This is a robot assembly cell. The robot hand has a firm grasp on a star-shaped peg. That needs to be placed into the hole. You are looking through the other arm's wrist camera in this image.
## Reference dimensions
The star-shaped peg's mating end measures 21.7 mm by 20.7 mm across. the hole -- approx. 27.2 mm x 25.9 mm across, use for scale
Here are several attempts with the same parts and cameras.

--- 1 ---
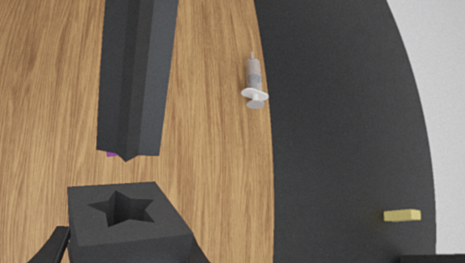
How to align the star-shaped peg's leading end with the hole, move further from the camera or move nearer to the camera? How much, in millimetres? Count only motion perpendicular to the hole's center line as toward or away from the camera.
3 mm nearer

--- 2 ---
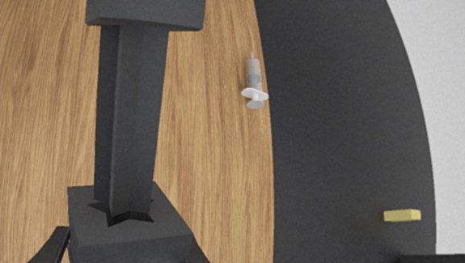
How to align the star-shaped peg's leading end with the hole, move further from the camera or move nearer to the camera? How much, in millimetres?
0 mm

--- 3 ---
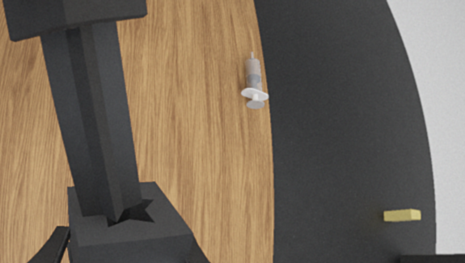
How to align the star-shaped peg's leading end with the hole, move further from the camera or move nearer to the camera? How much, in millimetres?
2 mm further

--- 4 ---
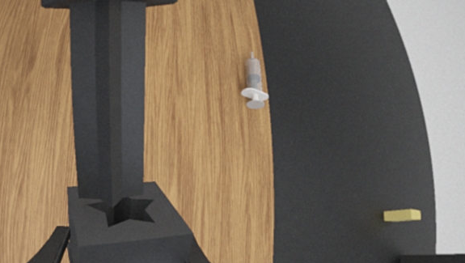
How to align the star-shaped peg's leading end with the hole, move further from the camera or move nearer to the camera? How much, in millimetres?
5 mm further

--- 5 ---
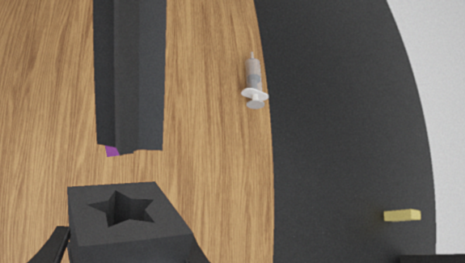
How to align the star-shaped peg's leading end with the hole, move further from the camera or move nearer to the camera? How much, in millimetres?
4 mm further

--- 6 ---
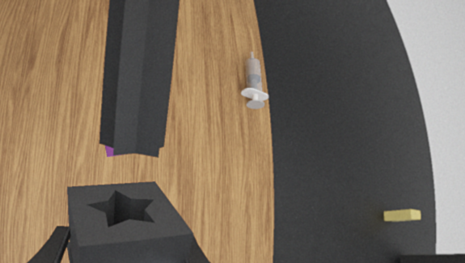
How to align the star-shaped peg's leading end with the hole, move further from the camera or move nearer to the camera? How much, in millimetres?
5 mm further

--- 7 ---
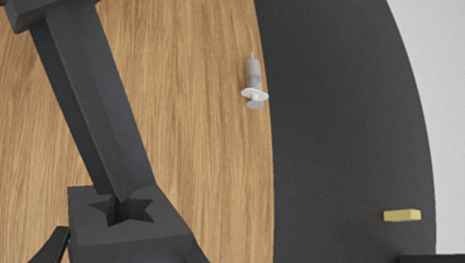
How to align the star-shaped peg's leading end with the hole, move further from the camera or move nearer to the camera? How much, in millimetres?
2 mm further

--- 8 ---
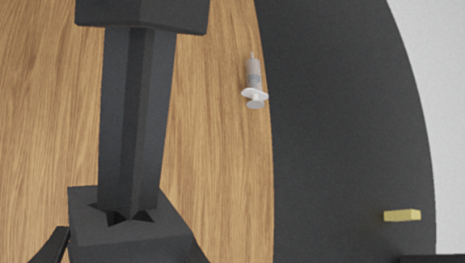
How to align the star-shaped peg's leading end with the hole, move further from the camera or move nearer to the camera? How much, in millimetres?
0 mm
